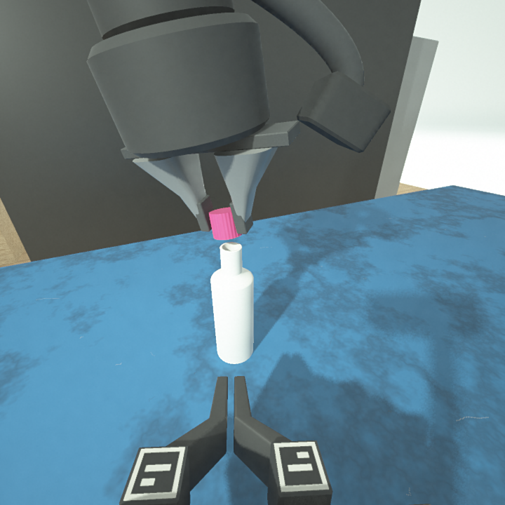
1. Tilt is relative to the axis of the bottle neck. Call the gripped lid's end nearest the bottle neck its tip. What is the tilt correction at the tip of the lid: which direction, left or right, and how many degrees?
Left, 7°
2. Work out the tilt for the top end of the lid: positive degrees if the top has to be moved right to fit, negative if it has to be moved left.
+7°
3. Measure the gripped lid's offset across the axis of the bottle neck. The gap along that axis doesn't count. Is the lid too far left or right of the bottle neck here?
left
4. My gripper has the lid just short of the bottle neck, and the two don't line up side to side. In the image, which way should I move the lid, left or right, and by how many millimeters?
Right, 1.2 mm
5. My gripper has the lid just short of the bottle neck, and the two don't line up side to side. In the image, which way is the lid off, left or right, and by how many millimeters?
Left, 1.2 mm
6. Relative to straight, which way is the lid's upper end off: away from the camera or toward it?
Its upper end is off away from the camera.
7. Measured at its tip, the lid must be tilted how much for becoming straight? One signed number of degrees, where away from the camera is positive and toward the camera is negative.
+9°
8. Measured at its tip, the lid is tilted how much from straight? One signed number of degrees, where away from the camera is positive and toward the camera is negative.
-9°
